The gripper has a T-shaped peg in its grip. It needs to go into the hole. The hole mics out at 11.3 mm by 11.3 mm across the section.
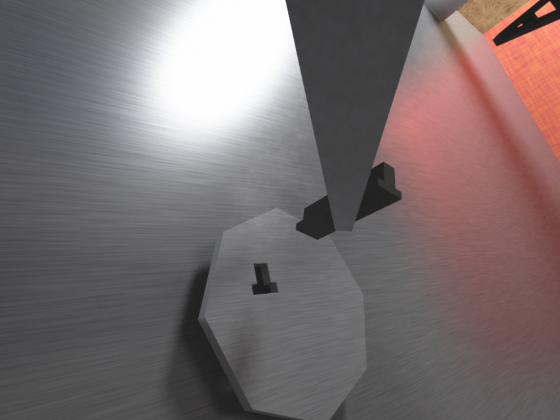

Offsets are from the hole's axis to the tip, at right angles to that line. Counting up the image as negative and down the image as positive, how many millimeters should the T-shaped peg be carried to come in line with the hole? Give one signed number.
+9.8 mm

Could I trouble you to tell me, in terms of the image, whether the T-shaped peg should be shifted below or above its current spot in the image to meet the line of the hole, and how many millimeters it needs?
Below, 9.8 mm

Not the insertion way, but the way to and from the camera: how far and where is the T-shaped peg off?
11.8 mm too far from the camera

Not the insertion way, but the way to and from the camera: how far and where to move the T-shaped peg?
11.8 mm closer to the camera

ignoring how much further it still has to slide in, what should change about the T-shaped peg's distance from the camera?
make it closer

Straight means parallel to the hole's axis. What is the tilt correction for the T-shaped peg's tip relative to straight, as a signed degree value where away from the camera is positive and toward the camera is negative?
-5.0°

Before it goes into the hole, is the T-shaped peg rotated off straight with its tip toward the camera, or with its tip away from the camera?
It's rotated with its tip away from the camera.

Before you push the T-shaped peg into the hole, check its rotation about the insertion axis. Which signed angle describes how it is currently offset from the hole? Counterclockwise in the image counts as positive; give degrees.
-22.0°

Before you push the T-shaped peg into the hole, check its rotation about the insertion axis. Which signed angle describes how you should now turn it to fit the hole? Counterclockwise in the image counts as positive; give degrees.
+22.0°
